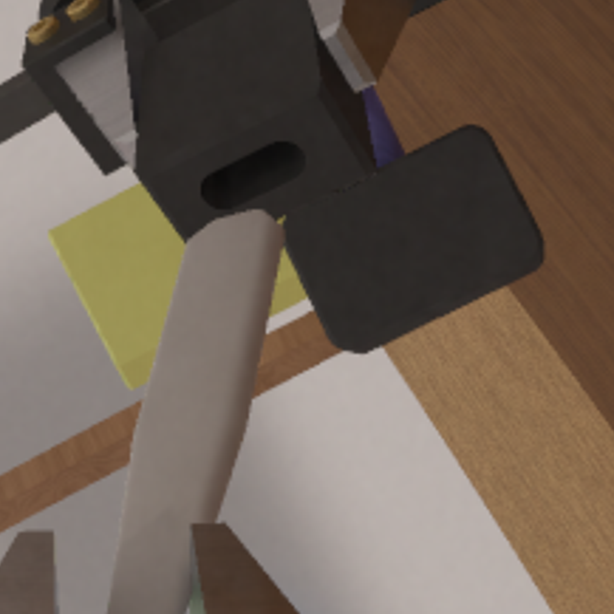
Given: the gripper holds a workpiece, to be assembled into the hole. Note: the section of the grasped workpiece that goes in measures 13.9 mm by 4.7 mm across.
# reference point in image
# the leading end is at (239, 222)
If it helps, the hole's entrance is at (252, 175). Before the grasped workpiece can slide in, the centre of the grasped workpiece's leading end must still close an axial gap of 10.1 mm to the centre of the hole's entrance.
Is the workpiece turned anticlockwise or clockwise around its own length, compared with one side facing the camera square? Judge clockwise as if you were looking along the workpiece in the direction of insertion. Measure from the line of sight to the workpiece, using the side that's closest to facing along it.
Anticlockwise

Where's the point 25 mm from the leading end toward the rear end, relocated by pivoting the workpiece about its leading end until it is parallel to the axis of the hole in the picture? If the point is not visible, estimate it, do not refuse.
(242, 335)

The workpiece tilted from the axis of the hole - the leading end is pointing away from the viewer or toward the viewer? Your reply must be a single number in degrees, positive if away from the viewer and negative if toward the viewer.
-5

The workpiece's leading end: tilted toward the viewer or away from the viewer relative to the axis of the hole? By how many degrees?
5° toward

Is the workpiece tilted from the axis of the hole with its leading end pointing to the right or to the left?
Right

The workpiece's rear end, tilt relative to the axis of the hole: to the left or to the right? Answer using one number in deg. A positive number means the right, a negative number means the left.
-9

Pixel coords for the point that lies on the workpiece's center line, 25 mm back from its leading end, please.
(209, 348)

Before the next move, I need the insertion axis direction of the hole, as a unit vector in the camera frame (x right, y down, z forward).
[0.04, -0.72, 0.69]

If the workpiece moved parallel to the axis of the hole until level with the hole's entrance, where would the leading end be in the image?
(238, 183)

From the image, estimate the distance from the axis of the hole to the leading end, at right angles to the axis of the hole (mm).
2.4
